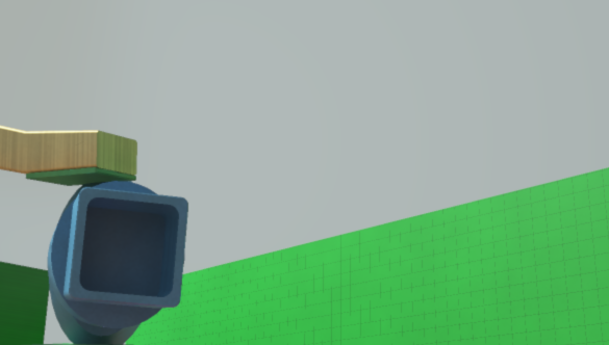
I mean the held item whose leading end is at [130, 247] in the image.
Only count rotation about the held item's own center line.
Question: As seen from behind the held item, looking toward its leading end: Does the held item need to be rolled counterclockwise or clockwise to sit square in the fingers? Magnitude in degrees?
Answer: Clockwise, 5 degrees
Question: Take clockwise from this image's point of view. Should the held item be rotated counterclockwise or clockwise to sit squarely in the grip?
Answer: Counterclockwise
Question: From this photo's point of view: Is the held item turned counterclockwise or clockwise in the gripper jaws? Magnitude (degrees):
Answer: Clockwise, 5 degrees
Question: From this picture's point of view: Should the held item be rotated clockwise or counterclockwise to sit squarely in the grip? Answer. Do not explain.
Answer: Counterclockwise
